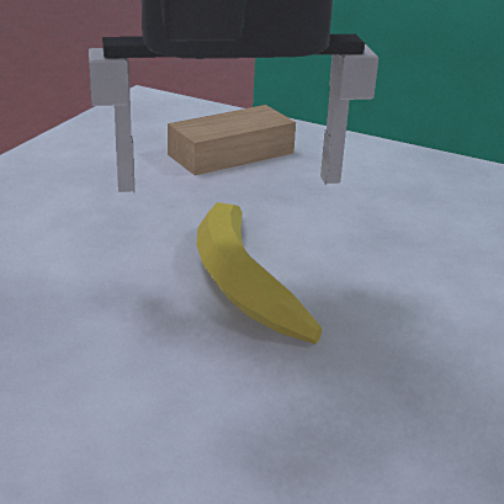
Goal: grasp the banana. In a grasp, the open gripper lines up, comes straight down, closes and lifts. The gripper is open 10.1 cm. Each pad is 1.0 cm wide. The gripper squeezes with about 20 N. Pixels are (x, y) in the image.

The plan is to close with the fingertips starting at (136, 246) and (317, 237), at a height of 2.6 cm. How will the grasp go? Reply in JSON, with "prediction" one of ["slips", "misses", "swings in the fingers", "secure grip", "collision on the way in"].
{"prediction": "misses"}
